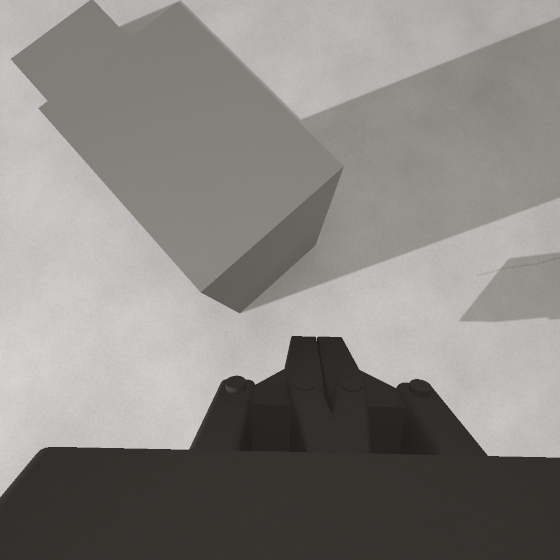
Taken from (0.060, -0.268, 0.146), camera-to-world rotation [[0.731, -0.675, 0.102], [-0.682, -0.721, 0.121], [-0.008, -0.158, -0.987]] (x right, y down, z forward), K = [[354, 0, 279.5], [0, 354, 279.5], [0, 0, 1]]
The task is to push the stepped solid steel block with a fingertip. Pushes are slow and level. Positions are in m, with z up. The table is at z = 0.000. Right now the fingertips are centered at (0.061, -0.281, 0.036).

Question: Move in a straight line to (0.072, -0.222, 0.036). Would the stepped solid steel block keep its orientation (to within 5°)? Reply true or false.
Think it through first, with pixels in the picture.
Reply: The push goes from (315, 365) to (212, 206).
In the picture, it goes mostly up.
The center of mass is at (188, 169). Projected to the push's height, it's at (183, 160).
The push's line passes through the center of mass.
Pushing up, through the center of mass, slides it with almost no turn.
Answer: true

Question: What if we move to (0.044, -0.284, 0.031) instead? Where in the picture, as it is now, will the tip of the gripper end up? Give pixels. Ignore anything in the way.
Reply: (280, 410)

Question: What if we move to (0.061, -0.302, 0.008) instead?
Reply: (347, 402)

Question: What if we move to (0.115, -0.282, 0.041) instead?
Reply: (447, 244)

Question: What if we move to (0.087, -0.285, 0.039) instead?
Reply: (387, 316)
